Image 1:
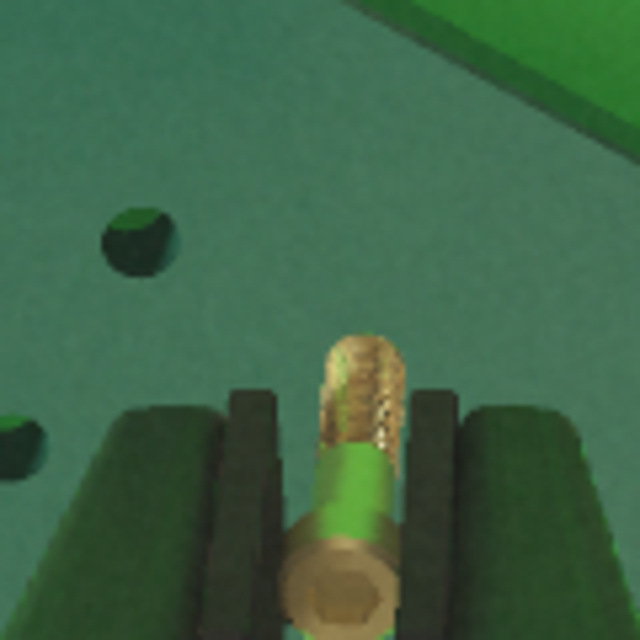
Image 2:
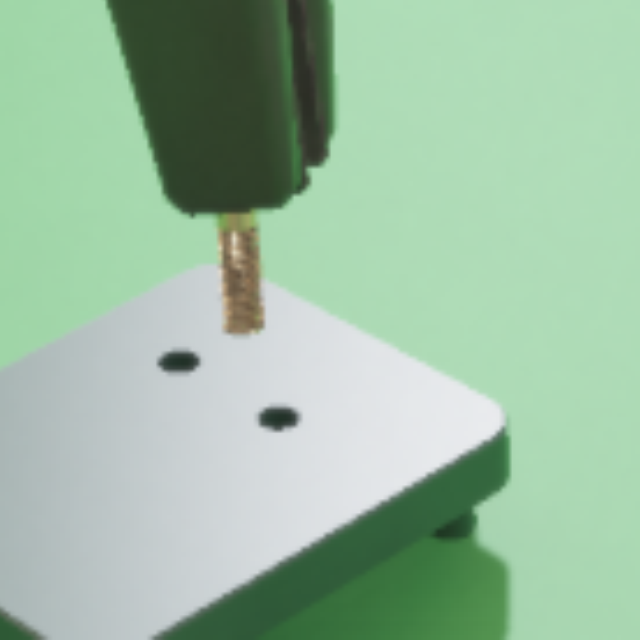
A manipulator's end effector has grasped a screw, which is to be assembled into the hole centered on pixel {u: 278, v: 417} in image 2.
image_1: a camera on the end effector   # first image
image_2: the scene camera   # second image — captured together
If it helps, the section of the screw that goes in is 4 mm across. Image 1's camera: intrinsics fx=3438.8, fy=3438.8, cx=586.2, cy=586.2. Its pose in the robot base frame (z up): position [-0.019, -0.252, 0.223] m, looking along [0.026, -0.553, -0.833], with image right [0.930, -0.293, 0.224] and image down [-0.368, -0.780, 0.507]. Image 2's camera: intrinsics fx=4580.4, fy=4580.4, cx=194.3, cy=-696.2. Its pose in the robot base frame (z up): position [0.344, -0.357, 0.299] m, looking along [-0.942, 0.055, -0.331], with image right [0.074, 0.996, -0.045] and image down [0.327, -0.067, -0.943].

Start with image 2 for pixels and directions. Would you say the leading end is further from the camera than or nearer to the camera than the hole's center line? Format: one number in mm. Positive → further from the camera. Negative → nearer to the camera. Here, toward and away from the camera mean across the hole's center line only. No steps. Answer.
-9.1
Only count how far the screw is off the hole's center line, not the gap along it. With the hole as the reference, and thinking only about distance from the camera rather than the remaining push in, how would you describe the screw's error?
Closer to the camera than the target
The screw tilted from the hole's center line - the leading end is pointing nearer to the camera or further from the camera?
Nearer
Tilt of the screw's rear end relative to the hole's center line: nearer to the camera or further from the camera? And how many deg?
Further, 14 degrees
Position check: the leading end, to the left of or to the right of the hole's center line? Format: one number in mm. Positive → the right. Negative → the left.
-2.8
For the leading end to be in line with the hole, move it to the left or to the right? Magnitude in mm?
Right, 2.8 mm
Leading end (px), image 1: [366, 365]
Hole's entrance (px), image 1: [141, 242]
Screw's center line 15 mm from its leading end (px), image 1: [349, 536]
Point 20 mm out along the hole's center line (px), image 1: [188, 418]
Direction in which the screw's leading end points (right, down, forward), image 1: [0.00, -0.58, 0.81]
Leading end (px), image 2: [244, 329]
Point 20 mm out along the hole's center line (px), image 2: [270, 232]
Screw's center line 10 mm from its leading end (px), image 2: [237, 223]
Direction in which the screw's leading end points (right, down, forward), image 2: [0.07, 0.99, 0.10]
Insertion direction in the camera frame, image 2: [0.05, 0.94, 0.33]
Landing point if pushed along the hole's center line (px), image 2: [251, 474]
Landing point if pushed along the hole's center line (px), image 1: [317, 235]
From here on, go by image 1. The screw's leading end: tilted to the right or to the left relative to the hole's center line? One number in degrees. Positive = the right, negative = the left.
14
